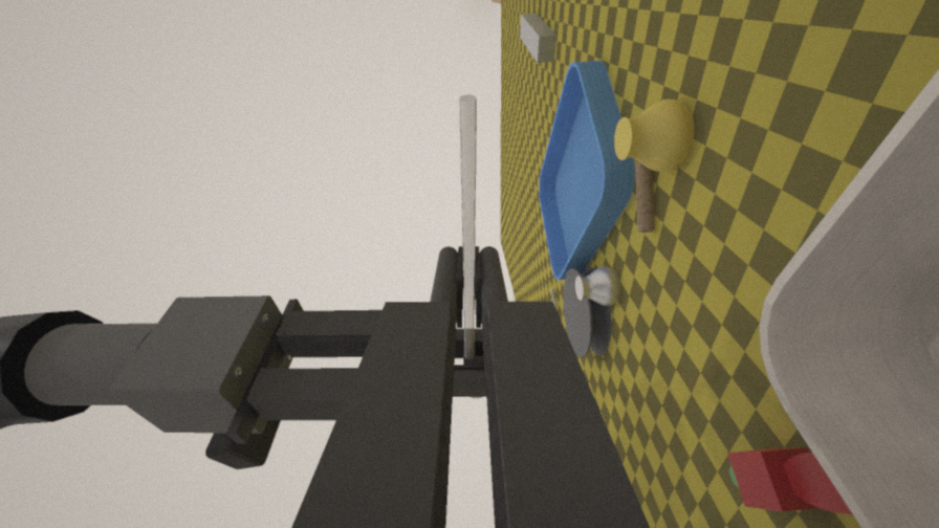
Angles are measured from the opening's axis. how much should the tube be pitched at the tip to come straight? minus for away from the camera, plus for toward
+3°

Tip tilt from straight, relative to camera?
3° away from the camera.

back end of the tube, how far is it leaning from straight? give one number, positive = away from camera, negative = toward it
-3°

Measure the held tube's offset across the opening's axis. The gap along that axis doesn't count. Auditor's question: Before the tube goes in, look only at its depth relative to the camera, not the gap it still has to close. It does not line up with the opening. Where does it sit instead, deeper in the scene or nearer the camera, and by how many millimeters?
Nearer the camera, 5.9 mm

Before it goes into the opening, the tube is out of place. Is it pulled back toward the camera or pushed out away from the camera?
Pulled back

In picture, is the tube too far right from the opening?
No

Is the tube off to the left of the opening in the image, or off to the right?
It's off to the left.

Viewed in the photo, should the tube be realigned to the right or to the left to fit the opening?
Right
